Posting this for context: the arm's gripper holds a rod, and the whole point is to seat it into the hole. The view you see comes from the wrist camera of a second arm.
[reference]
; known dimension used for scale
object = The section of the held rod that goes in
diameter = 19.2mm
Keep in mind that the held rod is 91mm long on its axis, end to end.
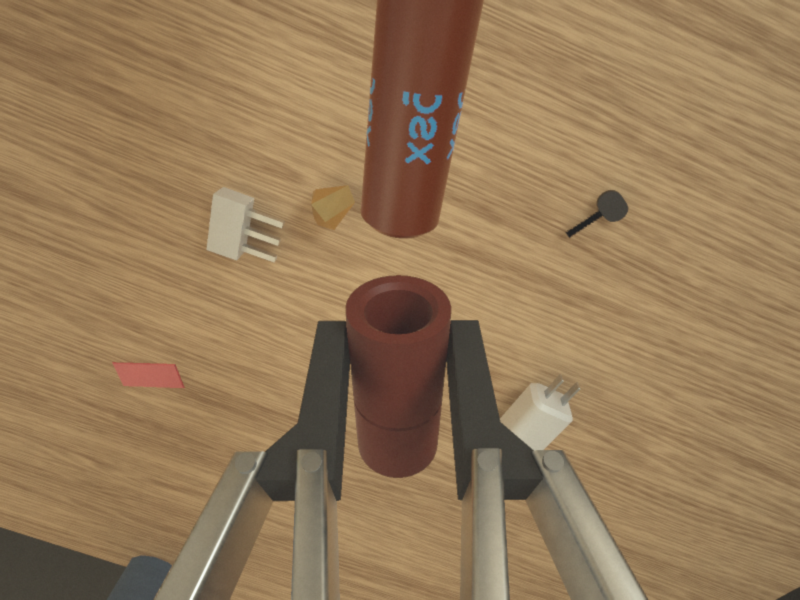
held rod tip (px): (399, 221)
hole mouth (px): (398, 306)
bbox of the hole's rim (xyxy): [363, 285, 432, 329]
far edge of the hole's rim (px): (398, 285)
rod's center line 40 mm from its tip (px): (424, 37)
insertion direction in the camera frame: [0.00, 0.76, 0.65]
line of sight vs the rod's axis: 60 degrees
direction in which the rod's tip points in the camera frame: [-0.12, 0.76, 0.64]
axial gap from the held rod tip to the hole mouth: 27.2 mm
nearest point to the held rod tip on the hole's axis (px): (398, 221)
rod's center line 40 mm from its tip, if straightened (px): (399, 35)
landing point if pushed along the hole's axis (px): (398, 306)
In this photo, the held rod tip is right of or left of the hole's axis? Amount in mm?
right, 0.1 mm
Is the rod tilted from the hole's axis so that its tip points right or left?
left
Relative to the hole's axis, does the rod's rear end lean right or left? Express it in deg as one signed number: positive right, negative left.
7
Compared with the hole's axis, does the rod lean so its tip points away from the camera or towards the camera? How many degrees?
0 degrees
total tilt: 7 degrees
